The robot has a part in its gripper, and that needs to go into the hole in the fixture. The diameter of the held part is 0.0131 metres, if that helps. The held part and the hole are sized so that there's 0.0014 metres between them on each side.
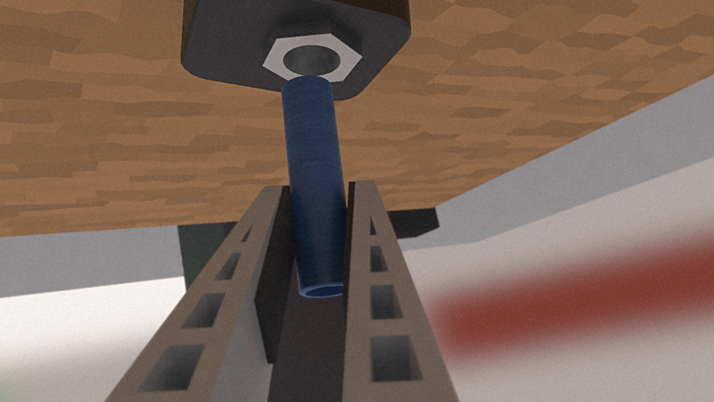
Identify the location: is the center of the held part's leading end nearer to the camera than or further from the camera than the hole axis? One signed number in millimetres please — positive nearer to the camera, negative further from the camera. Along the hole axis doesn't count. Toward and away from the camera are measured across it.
+5.9

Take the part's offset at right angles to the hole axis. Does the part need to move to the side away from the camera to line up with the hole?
Yes

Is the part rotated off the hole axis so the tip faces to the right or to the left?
Left

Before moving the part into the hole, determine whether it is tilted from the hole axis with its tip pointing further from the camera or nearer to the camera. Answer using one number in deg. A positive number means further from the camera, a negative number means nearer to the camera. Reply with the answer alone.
+3.3

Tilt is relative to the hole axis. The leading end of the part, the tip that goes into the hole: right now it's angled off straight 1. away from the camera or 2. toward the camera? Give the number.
1

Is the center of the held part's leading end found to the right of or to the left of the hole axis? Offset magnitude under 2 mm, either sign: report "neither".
neither

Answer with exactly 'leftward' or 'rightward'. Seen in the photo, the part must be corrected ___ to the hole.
rightward

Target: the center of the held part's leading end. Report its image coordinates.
(306, 89)

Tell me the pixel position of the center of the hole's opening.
(312, 61)

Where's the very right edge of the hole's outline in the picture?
(340, 61)

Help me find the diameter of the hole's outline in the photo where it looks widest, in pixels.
58

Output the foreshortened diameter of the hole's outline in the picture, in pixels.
31

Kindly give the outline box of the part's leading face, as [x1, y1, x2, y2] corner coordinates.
[281, 75, 331, 103]

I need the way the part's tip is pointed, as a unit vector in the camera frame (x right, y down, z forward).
[-0.12, -0.93, 0.35]

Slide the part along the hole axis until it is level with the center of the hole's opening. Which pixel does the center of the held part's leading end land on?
(306, 49)

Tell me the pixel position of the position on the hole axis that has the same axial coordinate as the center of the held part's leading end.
(312, 100)
